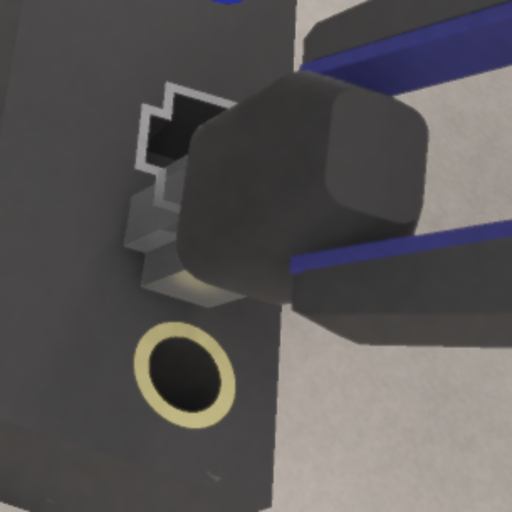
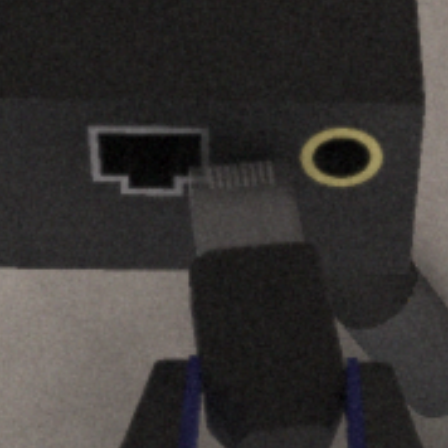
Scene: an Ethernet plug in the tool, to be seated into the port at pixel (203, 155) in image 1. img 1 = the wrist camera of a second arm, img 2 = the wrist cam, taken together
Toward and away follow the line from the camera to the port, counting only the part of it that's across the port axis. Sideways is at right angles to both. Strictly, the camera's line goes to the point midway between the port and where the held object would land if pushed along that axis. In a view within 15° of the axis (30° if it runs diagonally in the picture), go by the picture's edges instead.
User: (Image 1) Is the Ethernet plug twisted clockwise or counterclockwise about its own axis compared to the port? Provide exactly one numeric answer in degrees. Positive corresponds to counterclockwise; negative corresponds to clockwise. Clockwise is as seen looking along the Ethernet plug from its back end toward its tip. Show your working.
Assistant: Across its tip, its midline runs from [173, 297] to [190, 181]
Matched to the port, that would run from [173, 297] to [190, 181]
So it's rolled about 0°
Answer: 0
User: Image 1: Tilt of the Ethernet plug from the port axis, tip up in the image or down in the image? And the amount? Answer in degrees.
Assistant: up, 5°
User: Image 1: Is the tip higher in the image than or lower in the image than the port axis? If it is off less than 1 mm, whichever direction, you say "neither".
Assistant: lower
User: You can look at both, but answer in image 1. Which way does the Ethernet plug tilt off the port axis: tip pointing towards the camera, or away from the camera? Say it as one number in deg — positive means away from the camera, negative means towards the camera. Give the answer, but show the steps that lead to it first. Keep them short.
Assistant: Tip at [182, 238]
30 mm back along its center line: [326, 177]
If it were straight, that would be at [332, 123]
The difference has a component of 39.1 px towards the camera
At about 10.51 px/mm, that's 39.1 / 10.51 = 3.7 mm
Its back end leans asin(3.7 / 30) = 7° that way, so its tip points away from the camera
Answer: 7
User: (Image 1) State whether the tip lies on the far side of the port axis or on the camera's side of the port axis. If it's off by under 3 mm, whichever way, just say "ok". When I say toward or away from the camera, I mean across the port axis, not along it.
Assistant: camera's side
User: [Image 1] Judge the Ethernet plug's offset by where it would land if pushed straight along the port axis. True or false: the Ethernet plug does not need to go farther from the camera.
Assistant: False
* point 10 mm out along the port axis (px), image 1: [245, 118]
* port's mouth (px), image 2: [150, 154]
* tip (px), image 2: [238, 181]
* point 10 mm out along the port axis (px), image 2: [144, 216]
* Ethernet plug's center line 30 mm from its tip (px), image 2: [273, 386]
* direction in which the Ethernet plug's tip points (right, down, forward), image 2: [-0.15, -0.66, 0.74]
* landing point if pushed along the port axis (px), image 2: [238, 168]
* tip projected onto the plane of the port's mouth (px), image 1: [173, 245]
